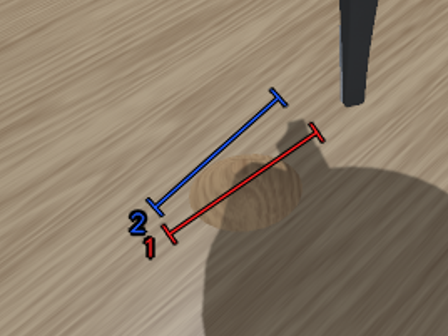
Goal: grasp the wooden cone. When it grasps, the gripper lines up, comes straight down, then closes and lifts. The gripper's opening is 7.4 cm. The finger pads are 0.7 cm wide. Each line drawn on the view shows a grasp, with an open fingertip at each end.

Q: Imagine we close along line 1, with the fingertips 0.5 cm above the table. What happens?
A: It slips out of the fingers as they lift.
